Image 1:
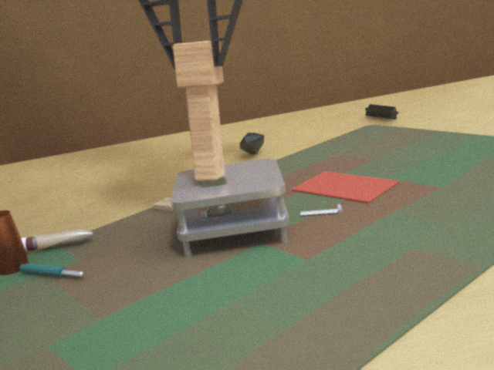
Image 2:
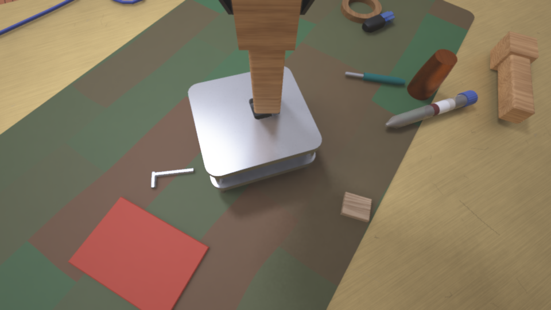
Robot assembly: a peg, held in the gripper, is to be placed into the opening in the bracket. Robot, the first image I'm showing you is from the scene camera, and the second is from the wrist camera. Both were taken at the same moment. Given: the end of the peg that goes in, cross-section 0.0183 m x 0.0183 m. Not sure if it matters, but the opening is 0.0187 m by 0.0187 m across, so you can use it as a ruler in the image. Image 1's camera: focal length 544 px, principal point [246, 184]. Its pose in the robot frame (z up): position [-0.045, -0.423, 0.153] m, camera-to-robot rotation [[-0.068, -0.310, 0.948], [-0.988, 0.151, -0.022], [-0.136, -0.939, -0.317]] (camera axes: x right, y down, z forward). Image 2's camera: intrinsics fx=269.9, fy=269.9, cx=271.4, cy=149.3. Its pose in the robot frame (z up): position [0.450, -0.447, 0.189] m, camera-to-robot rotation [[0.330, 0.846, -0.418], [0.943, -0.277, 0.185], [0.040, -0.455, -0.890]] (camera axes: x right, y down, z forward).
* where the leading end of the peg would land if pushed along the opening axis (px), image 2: [267, 106]
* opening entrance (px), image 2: [264, 106]
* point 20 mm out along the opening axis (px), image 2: [264, 88]
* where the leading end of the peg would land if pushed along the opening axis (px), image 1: [210, 182]

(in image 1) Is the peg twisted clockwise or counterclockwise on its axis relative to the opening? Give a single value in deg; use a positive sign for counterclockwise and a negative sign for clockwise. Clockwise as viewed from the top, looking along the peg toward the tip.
-17

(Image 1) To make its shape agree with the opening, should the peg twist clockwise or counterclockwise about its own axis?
counterclockwise
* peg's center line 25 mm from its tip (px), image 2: [267, 81]

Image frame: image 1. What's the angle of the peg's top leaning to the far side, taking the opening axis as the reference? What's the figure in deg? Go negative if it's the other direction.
5

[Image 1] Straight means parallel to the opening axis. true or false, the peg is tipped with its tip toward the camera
true
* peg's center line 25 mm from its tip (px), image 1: [206, 144]
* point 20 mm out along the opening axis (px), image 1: [209, 156]

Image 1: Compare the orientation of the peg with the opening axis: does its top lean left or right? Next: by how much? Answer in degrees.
4 degrees right

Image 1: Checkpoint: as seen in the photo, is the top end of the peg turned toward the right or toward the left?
right
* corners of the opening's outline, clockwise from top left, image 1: [201, 180], [225, 176], [226, 184], [200, 188]
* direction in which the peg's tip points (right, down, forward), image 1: [0.08, 0.97, 0.22]
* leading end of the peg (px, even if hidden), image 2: [267, 102]

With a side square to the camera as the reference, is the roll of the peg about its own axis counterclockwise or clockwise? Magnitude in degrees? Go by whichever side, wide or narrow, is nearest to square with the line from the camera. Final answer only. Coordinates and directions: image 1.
20 degrees clockwise
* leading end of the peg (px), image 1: [210, 177]
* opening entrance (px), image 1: [213, 182]
